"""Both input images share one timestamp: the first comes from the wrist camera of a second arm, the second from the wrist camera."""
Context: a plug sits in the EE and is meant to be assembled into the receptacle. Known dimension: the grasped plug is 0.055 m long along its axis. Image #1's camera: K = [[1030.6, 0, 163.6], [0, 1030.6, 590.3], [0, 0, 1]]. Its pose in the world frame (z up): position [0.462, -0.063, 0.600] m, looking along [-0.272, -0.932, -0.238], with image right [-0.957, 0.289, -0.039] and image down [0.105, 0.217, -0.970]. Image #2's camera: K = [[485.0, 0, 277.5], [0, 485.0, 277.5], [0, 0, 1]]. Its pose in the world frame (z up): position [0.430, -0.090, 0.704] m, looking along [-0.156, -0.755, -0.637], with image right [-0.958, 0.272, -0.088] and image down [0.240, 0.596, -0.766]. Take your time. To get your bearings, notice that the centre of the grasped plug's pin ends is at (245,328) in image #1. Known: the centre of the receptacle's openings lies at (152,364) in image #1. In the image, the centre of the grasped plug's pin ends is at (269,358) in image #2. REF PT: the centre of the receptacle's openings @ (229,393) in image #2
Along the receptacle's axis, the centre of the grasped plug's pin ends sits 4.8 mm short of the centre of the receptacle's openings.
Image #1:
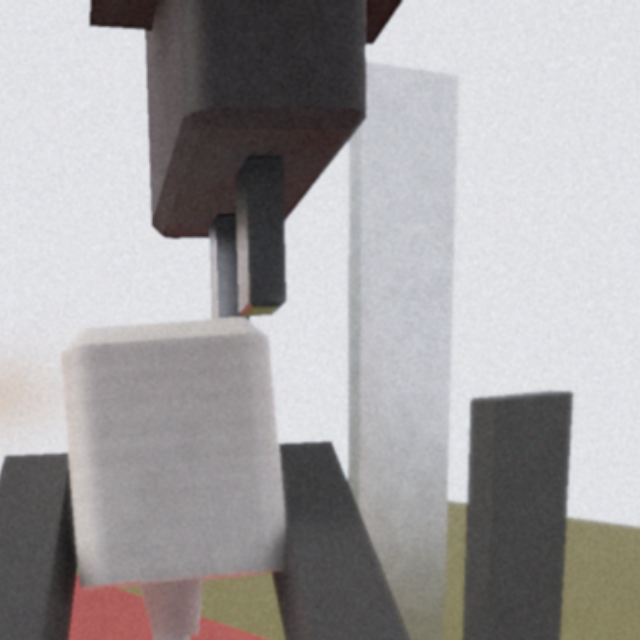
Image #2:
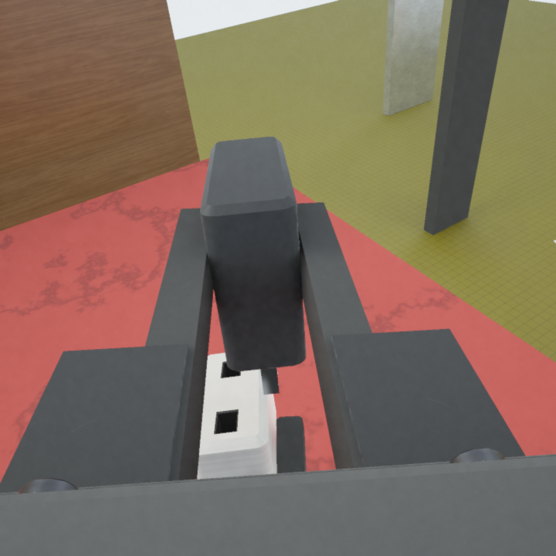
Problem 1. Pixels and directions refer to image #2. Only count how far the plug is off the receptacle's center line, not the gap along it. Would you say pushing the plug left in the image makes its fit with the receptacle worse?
No
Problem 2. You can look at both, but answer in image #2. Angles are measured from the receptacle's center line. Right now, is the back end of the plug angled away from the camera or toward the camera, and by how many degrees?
Toward the camera, 6.1 degrees
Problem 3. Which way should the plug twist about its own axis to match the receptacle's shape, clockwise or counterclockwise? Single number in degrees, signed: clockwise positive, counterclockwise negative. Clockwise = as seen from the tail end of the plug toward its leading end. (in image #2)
1.2
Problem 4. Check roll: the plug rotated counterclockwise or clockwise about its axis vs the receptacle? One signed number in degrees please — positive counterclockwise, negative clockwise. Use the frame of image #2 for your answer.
1.2
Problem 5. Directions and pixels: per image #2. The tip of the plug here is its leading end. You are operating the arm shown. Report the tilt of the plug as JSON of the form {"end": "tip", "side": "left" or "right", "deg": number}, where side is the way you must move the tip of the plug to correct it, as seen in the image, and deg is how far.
{"end": "tip", "side": "right", "deg": 1.9}
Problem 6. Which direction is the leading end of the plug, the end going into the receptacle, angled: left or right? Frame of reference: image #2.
left
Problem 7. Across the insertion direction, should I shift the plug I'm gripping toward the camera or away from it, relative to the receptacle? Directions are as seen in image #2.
I should shift it toward the camera.
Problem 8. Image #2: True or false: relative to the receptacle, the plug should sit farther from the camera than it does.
False
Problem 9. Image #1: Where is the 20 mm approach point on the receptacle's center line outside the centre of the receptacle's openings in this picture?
(136,182)
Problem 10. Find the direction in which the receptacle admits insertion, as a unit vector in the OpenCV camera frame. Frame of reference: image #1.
[0.09, 1.00, 0.00]
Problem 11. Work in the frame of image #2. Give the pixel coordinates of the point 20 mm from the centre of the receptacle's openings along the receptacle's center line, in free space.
(215,330)
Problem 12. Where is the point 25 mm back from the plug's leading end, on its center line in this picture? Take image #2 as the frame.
(260,282)
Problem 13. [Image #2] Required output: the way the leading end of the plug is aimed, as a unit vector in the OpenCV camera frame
[0.08, 0.85, 0.52]
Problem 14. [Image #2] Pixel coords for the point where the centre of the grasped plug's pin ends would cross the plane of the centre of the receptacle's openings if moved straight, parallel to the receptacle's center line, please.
(271,372)
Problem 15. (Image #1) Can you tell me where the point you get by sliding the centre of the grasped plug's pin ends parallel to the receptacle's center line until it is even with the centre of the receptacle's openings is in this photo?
(248,369)
